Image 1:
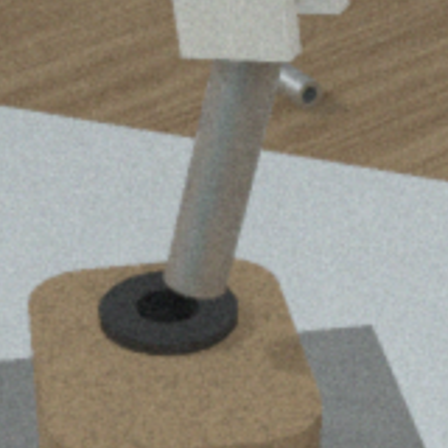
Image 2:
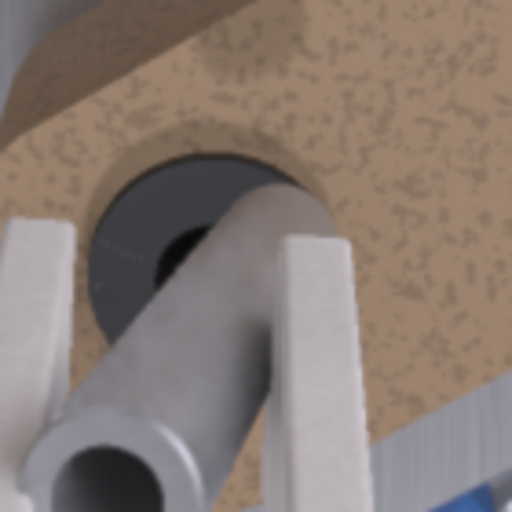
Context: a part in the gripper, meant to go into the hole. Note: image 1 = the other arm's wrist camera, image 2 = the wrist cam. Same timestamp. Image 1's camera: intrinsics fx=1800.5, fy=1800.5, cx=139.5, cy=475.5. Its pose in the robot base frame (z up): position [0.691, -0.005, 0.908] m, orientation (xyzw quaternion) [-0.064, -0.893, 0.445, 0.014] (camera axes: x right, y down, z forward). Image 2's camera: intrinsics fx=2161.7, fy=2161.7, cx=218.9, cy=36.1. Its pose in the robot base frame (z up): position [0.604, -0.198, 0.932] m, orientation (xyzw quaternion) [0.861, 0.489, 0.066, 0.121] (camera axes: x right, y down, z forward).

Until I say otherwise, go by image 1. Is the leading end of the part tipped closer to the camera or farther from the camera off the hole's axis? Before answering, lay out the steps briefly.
If it were straight, the part would be seen about 59° from end-on
It's seen about 63° from end-on
Its back end leans 63 - 59 = 4° farther from the camera, so its leading end points closer to the camera
So: closer
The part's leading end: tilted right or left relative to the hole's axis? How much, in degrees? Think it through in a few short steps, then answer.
Leading end at (195, 282)
30 mm back along its center line: (241, 87)
If it were straight, that would be at (192, 89)
The difference has a component of 50.2 px right
At about 7.45 px/mm, that's 50.2 / 7.45 = 6.7 mm
Its back end leans asin(6.7 / 30) = 13° that way, so its leading end points left
So: 13 deg left
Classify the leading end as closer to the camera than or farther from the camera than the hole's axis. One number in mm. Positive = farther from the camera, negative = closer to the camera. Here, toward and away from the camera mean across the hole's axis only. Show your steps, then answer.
Image 1: leading end at (195, 282), hole at (168, 306)
Image 2: leading end at (278, 242), hole at (213, 280)
Let g be the gap along the axis, d the offset away from image 1's camera, and s the offset to the right in image 1
s ≈ 4.0 mm
In image 1 it looks 3.3 mm out along the axis: 0.85 g + 0.53 d = 3.3
In image 2 it looks 5.0 mm across the axis (right is positive): -0.91 d - 0.41 s = 5.0
Solving: g = 8.4 mm, d = -7.3 mm
So: -7.3
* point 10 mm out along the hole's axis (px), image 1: (166, 247)
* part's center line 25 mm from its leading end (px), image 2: (233, 311)
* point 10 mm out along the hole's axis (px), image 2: (212, 328)
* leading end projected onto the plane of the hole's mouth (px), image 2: (276, 205)
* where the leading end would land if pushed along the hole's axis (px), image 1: (195, 331)
